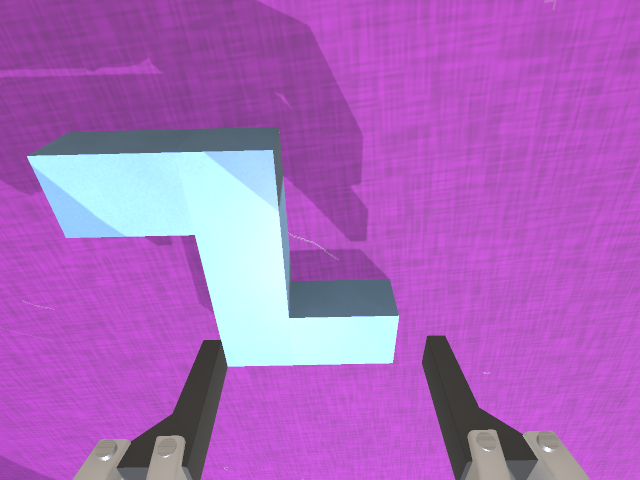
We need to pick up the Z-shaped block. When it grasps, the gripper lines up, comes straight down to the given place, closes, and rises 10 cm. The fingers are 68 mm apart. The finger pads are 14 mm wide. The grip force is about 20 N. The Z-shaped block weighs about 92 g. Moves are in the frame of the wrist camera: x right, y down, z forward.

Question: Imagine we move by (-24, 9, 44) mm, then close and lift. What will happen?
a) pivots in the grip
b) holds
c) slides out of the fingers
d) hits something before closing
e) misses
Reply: d

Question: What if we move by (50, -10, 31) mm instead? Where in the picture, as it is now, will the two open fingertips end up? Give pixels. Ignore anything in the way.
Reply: (362, 307) and (522, 303)
